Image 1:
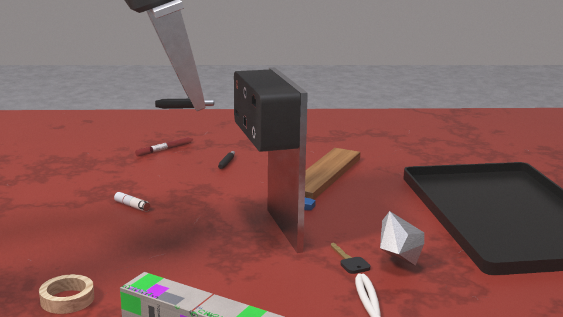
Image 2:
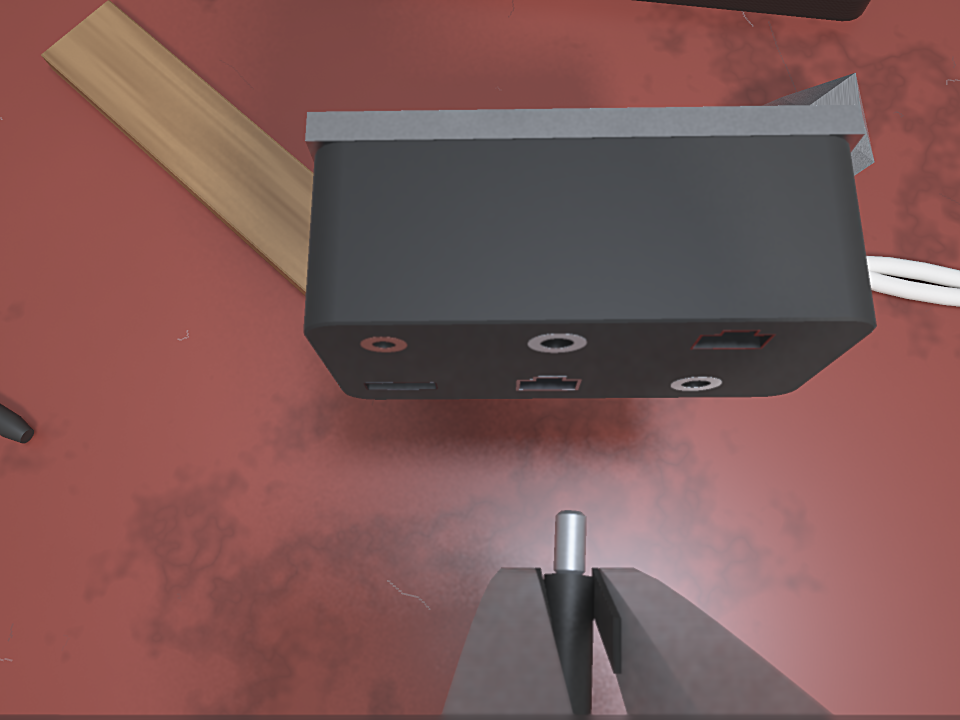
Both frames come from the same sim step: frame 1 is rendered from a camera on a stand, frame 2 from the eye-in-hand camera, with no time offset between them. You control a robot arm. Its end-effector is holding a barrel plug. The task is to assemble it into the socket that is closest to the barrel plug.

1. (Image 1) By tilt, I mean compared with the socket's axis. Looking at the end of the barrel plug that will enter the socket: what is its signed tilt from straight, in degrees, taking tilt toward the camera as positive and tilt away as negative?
3°
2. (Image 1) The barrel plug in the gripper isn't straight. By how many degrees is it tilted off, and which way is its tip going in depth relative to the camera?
3°, tip toward the camera
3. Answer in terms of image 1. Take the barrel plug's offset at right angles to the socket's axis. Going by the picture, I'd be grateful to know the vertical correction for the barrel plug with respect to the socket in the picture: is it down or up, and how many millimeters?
Up, 7 mm
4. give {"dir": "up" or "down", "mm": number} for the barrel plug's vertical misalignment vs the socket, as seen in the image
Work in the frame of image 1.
{"dir": "down", "mm": 7}
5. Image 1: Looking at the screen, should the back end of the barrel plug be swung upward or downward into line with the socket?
downward
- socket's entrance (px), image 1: (245, 92)
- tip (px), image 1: (214, 102)
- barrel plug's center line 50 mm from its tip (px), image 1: (157, 103)
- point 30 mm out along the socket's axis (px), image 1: (212, 94)
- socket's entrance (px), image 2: (557, 343)
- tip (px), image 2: (571, 511)
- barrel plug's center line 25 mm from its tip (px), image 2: (566, 662)
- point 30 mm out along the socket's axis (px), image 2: (562, 512)
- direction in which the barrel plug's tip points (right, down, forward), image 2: [0.07, -0.94, 0.32]
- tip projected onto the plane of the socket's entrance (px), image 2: (565, 355)
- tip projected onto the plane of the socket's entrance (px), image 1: (245, 100)
